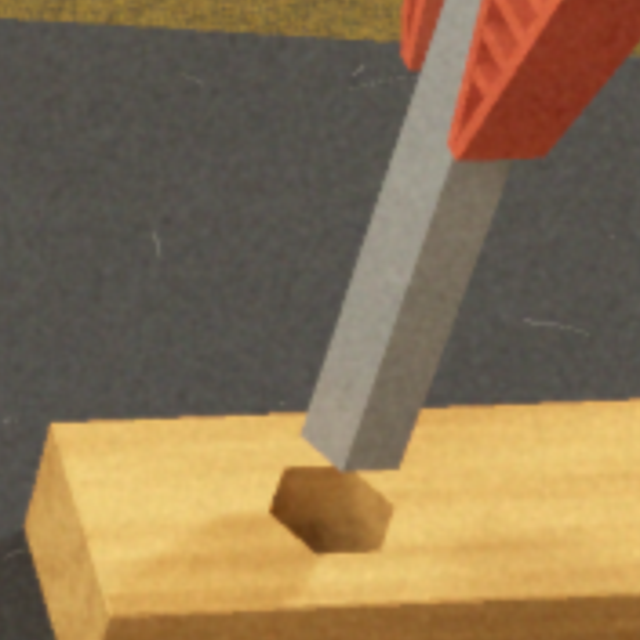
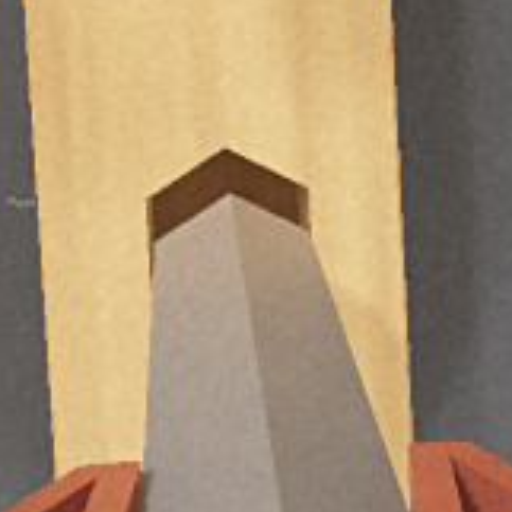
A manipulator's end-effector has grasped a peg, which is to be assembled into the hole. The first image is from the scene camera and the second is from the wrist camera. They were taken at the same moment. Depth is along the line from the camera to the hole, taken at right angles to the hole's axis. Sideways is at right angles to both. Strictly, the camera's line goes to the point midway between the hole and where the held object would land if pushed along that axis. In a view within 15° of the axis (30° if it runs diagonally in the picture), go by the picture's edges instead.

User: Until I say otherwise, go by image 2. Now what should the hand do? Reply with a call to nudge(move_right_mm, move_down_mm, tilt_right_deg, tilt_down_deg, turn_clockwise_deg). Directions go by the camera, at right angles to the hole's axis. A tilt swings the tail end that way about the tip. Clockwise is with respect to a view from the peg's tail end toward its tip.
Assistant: nudge(0.0, -0.4, 0, 0, 0)
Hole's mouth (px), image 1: (331, 509)
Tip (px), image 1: (355, 433)
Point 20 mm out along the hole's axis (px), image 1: (358, 432)
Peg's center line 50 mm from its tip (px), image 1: (428, 226)
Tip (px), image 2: (234, 281)
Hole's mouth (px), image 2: (230, 239)
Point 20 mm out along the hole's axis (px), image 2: (235, 277)
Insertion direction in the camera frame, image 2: [-0.12, -0.08, 0.99]
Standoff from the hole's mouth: 19.9 mm
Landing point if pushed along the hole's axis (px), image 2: (230, 243)
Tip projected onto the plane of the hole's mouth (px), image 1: (329, 509)
